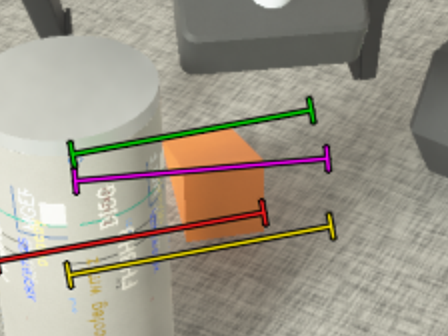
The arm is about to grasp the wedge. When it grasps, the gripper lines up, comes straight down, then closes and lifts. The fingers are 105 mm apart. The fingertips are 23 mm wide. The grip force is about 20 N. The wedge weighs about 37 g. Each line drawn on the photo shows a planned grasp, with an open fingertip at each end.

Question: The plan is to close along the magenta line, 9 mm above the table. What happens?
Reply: It's held firmly, and lifts cleanly.
